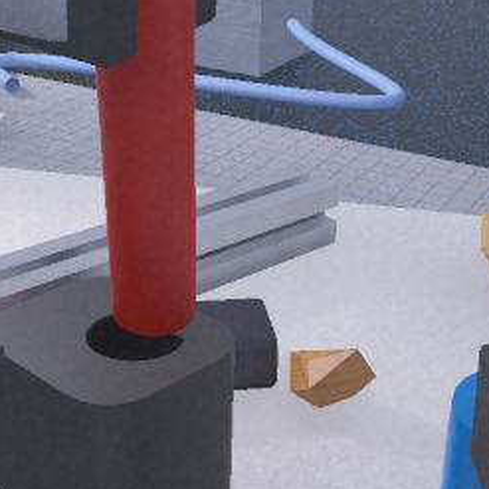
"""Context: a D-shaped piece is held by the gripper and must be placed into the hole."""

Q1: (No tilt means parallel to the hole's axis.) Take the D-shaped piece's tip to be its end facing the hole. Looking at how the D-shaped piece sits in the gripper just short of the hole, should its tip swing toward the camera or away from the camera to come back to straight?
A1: Its tip should swing 11° toward the camera.

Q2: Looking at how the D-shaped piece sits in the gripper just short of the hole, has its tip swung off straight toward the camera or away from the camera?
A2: Its tip has swung 11° away from the camera.

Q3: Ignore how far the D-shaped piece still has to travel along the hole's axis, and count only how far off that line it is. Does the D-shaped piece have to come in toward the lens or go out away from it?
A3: in

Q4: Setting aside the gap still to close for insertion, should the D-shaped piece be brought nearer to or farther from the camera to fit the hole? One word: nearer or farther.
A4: nearer

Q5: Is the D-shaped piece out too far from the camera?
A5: Yes

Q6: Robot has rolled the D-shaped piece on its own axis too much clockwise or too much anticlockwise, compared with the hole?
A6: anticlockwise

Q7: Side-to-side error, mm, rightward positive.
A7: 3 mm
